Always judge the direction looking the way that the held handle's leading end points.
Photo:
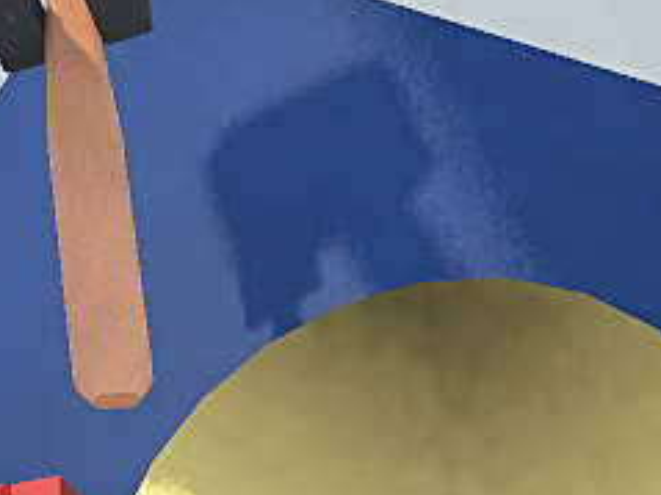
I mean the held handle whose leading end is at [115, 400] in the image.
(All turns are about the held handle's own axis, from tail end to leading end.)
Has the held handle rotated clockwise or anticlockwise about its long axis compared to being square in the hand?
Anticlockwise
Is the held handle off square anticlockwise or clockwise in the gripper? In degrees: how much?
22 degrees anticlockwise
